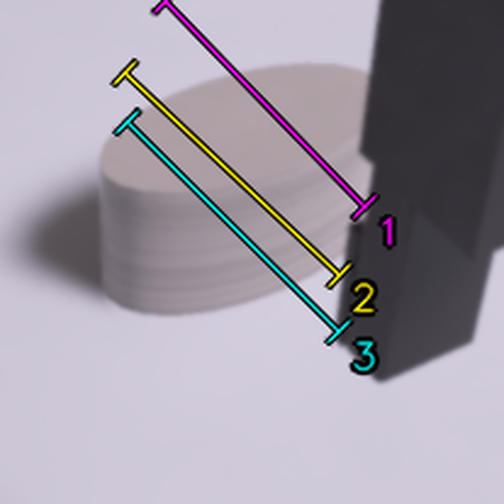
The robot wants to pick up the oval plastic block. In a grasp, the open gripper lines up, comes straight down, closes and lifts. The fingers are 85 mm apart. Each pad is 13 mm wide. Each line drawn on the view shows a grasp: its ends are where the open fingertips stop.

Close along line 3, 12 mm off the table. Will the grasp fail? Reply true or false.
false
